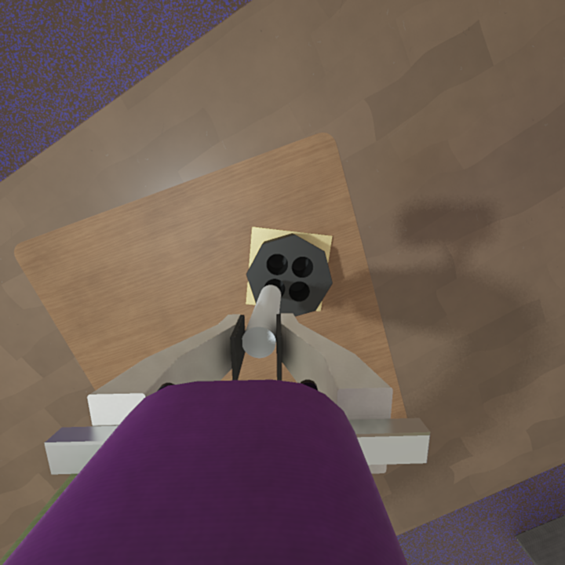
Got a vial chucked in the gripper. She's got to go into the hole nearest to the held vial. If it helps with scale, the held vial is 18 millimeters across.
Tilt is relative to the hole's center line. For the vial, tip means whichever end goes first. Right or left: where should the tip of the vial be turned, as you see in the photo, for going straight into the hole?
left
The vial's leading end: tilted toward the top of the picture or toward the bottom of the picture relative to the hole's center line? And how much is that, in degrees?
0°
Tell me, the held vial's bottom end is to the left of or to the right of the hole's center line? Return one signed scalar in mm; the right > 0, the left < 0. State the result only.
-3
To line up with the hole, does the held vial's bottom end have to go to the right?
yes
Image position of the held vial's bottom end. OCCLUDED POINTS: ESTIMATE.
(270, 294)
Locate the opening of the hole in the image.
(274, 289)
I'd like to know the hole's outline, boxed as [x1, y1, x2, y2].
[263, 278, 285, 299]
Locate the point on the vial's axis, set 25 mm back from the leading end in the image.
(268, 303)
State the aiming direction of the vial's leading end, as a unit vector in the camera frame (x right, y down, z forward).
[0.02, -0.23, 0.97]
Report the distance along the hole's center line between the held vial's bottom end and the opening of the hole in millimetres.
Unclear at this size: about 14 to 39 mm. A closer look would help.
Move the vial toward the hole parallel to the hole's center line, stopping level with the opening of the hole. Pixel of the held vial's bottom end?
(271, 286)
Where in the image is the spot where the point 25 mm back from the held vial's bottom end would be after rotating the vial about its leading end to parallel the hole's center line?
(269, 303)
